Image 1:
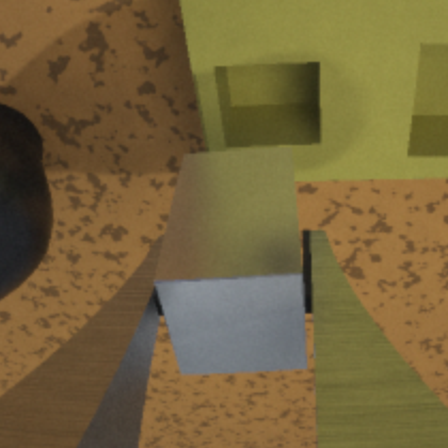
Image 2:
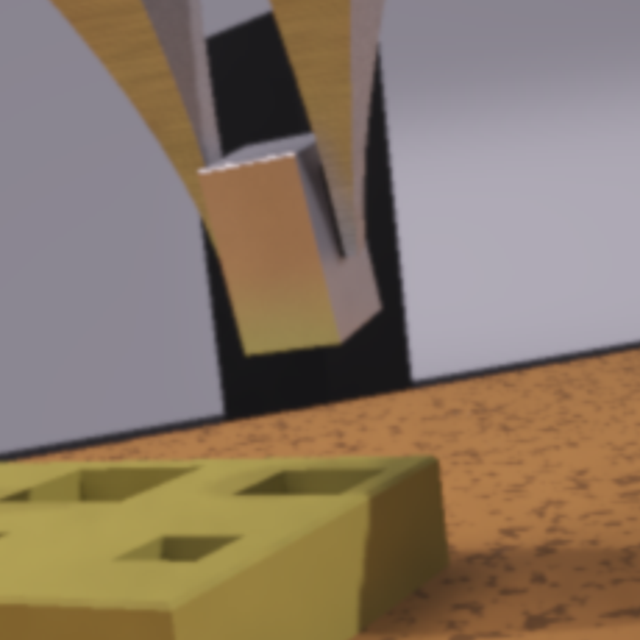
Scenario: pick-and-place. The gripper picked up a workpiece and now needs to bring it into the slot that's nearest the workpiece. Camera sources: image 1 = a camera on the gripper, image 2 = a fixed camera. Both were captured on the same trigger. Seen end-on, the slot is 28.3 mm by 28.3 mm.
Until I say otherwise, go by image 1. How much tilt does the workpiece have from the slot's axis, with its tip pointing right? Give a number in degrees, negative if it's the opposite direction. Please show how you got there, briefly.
Tip at (242, 194)
30 mm back along its center line: (237, 280)
If it were straight, that would be at (233, 301)
The difference has a component of 3.4 px right
At about 5.14 px/mm, that's 3.4 / 5.14 = 0.7 mm
Its back end leans asin(0.7 / 30) = 1° that way, so its tip points left
So: -1

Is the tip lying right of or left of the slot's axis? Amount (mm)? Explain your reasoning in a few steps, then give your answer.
Tip at (242, 194), slot at (269, 106)
Gap along the axis ≈ 35.4 mm
Pushed straight in, it lands at (250, 107)
Its miss has a component of 19.4 px left
Scale that way ≈ 3.56 px/mm
Offset = 19.4 / 3.56 = 5.4 mm
So: Left, 5.4 mm

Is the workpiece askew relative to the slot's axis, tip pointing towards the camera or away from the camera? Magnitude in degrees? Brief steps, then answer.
If it were straight, the workpiece would be seen about 45° from end-on
It's seen about 33° from end-on
Its back end leans 45 - 33 = 12° towards the camera, so its tip points away from the camera
So: Away, 12 deg
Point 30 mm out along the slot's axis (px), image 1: (266, 179)
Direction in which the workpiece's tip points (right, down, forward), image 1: [-0.05, -0.60, 0.80]
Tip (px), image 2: (314, 331)
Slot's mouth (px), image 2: (310, 481)
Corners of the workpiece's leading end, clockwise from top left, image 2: (246, 355), (290, 321), (381, 309), (340, 343)
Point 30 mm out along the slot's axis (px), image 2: (296, 356)
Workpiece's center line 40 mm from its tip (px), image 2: (271, 162)
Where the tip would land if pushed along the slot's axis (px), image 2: (330, 481)

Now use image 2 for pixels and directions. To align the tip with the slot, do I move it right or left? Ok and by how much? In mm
Left, 4.8 mm

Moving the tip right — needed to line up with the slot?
No

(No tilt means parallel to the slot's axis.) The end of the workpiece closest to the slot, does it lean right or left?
It leans right.

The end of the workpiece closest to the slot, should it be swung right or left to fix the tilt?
It should be swung left.

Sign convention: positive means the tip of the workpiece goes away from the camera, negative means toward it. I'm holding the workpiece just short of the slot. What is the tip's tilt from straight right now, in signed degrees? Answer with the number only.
9

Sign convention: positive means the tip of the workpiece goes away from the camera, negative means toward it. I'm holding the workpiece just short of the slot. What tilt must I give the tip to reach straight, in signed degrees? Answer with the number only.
-9
